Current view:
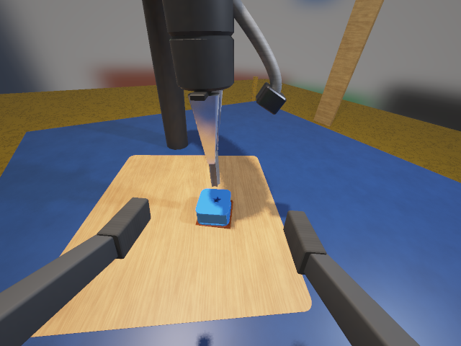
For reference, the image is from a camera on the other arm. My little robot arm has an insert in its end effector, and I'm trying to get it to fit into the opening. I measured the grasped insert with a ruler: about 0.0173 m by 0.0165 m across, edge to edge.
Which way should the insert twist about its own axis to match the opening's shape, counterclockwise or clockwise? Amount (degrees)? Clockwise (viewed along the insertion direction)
Hard to tell from this view: probably between 5 deg clockwise and 32 deg counterclockwise. I'd look again from closer, or from another side.
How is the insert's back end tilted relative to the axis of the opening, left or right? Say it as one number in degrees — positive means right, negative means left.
-1
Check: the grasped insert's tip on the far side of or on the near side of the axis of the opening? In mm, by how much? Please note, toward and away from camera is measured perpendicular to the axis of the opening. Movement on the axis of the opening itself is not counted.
Unclear from this view: somewhere between 3.0 mm to the near side and 9.0 mm to the far side. I'd look again from closer, or from another side.
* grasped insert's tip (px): (215, 184)
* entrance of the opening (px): (216, 199)
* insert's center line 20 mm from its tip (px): (214, 175)
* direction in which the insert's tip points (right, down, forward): [0.02, 0.81, 0.58]
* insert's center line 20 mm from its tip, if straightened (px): (214, 175)
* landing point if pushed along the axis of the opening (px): (216, 199)
